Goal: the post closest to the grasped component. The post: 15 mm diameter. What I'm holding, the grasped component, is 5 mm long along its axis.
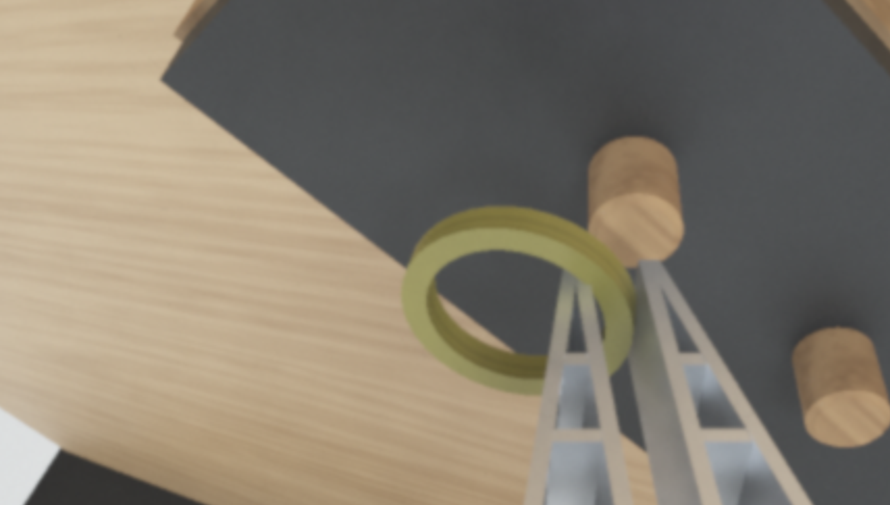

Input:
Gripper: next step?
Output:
Tilt the grasped component's tail end 9.1 deg to the right and 3.4 deg toward the viewer, pivoting on its leading end. Move the grasped component 17.4 mm to the right. Then slide it straight on.
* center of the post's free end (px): (635, 236)
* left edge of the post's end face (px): (597, 236)
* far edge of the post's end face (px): (634, 266)
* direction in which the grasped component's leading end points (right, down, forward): [0.26, -0.68, 0.69]
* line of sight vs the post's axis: 38.2 deg
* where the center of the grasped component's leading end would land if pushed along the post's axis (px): (526, 228)
